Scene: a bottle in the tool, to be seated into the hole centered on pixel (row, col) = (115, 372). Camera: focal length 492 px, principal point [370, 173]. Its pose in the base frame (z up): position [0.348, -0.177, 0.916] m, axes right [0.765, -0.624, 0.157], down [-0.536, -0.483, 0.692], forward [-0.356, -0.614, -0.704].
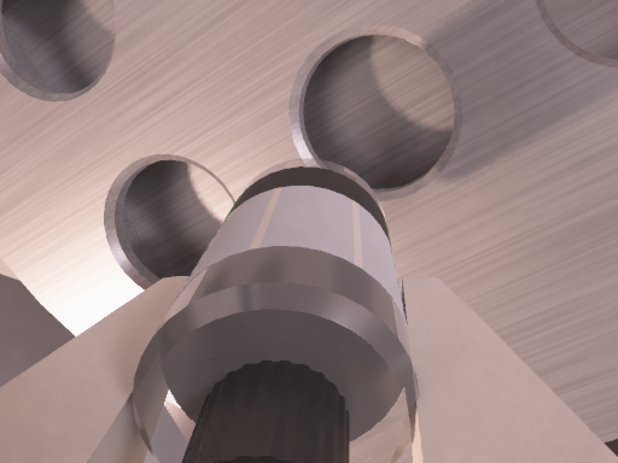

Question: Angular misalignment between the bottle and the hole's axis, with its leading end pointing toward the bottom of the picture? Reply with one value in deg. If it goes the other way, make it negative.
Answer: -5.8
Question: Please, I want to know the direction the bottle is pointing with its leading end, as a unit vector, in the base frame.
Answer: [-0.22, -0.42, -0.88]
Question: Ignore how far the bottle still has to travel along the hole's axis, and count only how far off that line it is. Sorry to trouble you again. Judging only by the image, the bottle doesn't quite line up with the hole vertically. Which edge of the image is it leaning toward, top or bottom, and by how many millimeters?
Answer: Bottom, 22 mm
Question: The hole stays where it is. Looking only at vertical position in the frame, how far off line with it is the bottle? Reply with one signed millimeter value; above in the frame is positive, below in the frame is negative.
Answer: -22 mm
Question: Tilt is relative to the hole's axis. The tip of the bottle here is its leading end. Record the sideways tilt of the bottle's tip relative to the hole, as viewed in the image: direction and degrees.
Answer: Left, 13.5°
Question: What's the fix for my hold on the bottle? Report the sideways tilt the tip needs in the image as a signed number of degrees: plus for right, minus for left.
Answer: 13.5°
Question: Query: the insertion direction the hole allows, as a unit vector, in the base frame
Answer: [-0.09, -0.62, -0.78]
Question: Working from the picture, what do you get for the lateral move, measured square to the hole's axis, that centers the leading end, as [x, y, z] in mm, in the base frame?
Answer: [20.2, 8.6, -9.3]
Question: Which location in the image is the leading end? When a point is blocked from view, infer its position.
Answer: [310, 229]
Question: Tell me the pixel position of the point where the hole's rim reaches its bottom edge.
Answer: [372, 193]
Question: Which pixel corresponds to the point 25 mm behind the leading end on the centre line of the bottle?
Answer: [299, 290]
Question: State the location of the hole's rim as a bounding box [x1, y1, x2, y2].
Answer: [296, 33, 453, 193]
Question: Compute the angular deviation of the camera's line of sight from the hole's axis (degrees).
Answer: 11.6
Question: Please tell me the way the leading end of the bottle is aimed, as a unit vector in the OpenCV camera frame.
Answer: [-0.05, -0.29, 0.95]
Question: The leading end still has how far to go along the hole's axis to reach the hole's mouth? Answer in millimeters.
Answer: Unclear from nearly end-on: probably 22 to 35 mm. A look from the side would settle it.
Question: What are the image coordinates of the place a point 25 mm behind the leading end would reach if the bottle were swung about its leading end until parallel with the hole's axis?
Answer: [262, 275]
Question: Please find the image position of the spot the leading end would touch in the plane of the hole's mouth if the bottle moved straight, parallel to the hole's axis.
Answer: [339, 200]
